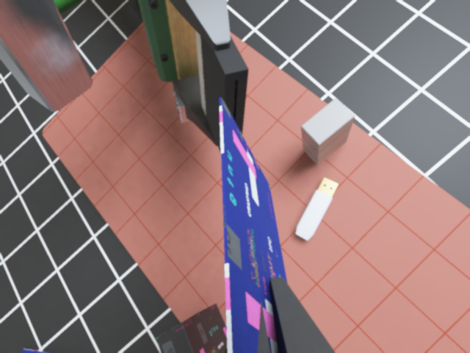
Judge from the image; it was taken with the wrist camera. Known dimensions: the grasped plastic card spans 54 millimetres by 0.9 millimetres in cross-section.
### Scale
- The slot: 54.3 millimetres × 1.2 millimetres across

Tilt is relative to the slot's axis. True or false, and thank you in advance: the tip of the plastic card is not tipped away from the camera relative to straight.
False

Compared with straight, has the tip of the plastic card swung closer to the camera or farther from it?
farther

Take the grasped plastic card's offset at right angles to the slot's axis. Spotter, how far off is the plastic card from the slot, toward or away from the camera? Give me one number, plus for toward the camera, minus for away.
+7.1 mm

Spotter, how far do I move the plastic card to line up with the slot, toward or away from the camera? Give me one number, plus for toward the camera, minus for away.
-7.1 mm

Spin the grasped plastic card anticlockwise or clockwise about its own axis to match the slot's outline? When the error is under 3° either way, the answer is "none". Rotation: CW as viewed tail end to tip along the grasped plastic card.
Clockwise

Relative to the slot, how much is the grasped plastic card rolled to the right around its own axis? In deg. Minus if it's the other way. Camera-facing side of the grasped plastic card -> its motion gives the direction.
-23

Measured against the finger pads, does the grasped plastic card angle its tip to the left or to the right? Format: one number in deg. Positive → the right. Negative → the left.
0

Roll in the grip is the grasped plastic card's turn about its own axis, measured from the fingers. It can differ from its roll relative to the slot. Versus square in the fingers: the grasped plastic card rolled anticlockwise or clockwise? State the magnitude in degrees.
Anticlockwise, 23°
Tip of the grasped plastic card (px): (248, 147)
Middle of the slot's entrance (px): (234, 124)
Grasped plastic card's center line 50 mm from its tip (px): (262, 255)
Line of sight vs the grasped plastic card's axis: 42°
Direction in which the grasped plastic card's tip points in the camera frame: [-0.05, -0.73, 0.68]
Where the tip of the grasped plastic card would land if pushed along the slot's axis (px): (233, 114)
